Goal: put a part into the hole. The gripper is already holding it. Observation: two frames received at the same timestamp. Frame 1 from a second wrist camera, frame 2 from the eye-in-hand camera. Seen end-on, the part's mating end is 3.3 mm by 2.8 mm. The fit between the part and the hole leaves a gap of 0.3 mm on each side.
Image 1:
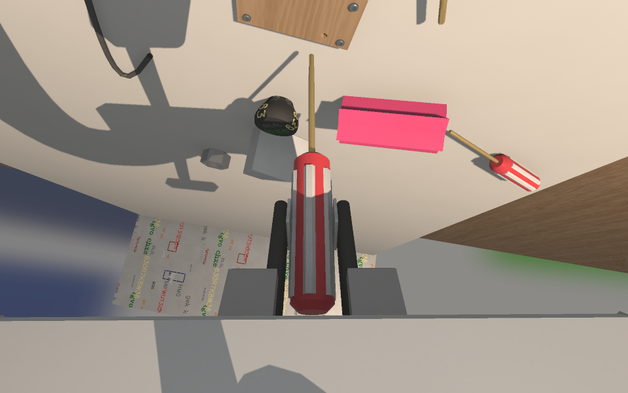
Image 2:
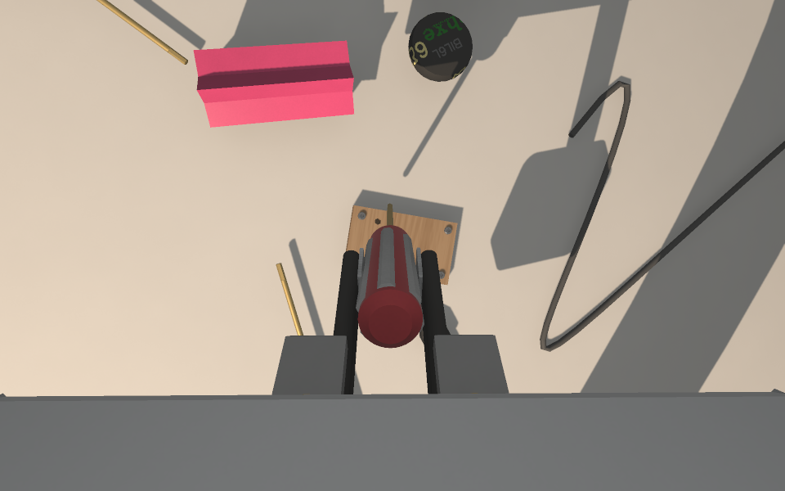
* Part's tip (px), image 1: x=311, y=55
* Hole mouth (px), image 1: x=324, y=35
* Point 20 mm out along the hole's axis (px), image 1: x=318, y=66
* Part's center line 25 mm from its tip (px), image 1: x=311, y=86
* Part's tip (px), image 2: x=389, y=205
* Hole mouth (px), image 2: x=377, y=221
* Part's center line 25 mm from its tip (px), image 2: x=389, y=216
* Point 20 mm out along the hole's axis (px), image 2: x=383, y=220
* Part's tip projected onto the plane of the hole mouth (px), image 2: x=387, y=206
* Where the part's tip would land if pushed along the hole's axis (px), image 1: x=313, y=44
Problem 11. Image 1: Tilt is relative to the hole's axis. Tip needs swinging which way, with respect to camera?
Toward the camera.
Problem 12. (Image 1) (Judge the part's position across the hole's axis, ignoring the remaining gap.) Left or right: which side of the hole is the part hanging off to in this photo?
left
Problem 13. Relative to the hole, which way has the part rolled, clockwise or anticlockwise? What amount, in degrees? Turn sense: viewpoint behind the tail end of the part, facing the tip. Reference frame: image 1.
Can't tell exactly from this view: somewhere between 13° clockwise and 30° anticlockwise. I'd look again from closer, or from another side.
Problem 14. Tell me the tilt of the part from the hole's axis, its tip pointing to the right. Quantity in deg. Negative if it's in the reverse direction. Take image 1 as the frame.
-8
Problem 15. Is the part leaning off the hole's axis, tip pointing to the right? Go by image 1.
No
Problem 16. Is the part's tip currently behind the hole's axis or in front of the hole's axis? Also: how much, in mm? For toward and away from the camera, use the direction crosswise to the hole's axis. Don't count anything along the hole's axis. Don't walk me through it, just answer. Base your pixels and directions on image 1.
9.4 mm behind
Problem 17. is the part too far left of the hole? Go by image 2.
no
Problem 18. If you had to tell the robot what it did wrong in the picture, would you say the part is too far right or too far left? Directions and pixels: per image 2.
I'd say it's too far right.
